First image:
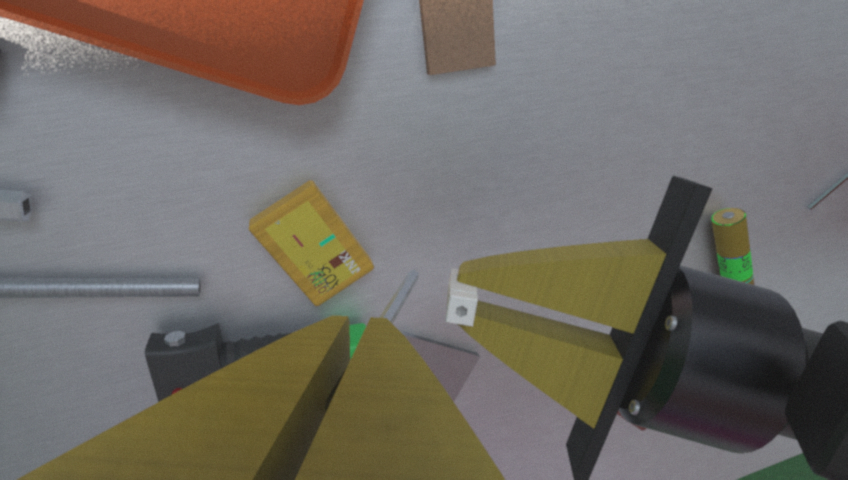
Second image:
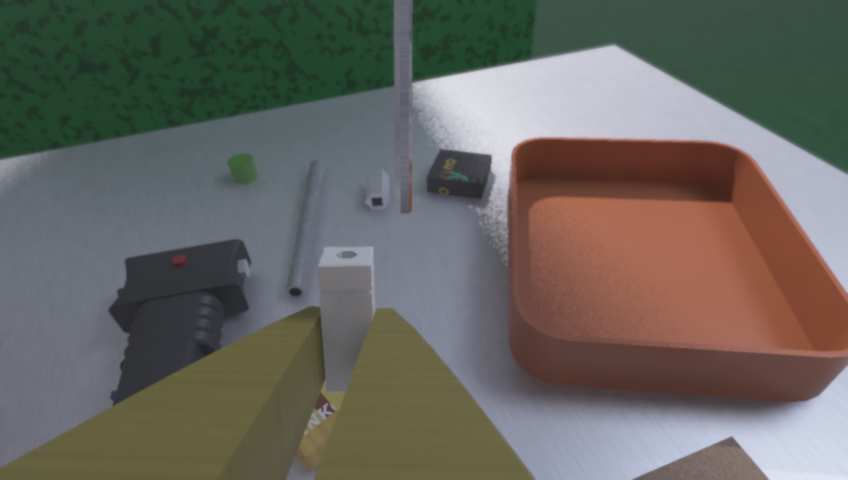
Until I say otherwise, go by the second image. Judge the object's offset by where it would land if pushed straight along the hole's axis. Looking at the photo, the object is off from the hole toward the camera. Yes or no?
No

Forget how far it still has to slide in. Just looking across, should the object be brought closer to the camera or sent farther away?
closer

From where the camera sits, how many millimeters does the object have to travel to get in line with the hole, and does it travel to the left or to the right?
12.8 mm, to the left

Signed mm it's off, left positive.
-12.8 mm

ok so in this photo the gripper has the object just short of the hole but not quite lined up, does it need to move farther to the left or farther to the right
farther to the left

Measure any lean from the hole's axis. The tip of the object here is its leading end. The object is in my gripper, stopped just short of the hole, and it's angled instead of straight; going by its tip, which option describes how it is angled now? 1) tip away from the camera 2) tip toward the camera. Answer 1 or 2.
2
